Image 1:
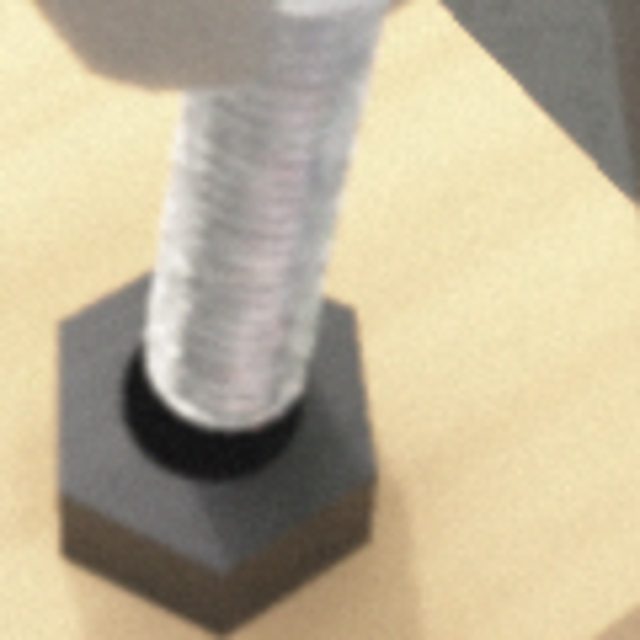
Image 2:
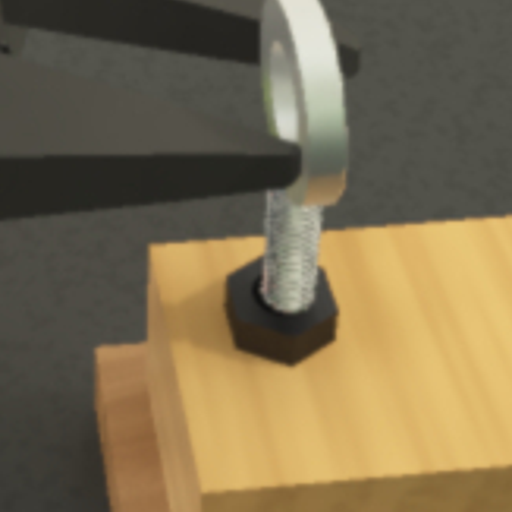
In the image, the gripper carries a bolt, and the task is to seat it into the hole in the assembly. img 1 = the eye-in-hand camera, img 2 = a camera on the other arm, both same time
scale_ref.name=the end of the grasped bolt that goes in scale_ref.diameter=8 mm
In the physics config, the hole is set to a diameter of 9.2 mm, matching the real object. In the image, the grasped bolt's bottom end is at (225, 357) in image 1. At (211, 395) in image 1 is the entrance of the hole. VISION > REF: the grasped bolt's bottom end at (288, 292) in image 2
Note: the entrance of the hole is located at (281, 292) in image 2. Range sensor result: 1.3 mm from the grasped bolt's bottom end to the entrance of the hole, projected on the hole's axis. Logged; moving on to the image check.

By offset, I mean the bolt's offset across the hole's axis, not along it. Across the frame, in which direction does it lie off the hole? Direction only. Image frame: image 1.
right

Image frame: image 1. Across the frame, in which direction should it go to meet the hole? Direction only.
left

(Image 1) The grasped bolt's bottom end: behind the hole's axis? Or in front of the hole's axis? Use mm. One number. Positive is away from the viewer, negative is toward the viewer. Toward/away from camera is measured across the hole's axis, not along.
1.3

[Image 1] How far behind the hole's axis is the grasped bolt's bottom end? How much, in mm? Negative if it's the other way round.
1.3

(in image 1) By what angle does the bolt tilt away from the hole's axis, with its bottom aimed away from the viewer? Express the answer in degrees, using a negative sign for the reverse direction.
0

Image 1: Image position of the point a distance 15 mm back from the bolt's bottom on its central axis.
(259, 172)

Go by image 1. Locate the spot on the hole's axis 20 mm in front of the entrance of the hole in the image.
(215, 142)

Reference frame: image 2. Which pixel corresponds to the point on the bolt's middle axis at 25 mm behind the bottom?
(296, 176)

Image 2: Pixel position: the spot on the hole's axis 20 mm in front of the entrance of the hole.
(291, 193)

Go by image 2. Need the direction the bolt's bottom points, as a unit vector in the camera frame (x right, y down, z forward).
[0.07, 0.78, 0.62]

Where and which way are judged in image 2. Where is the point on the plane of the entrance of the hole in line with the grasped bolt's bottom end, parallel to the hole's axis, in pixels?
(288, 298)

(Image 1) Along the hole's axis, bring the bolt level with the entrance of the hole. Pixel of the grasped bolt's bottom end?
(224, 371)

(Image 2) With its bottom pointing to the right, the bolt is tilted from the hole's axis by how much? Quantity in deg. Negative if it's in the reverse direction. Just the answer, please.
2

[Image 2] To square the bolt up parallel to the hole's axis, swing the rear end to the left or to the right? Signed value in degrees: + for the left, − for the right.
-2
